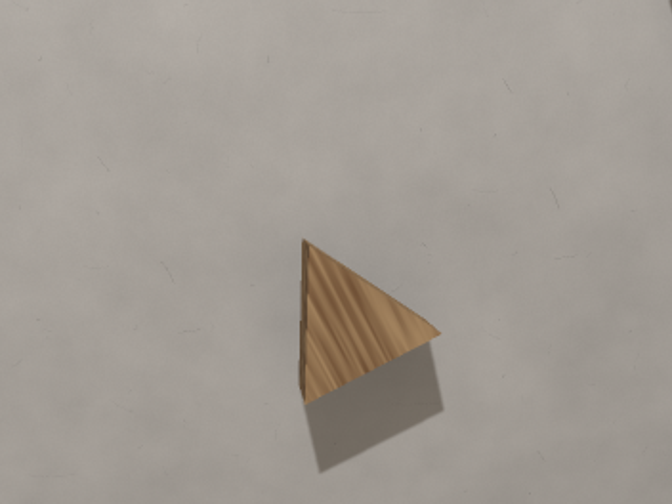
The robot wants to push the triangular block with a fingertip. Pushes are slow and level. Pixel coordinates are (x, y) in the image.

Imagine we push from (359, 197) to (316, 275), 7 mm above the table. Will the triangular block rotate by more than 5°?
Yes.
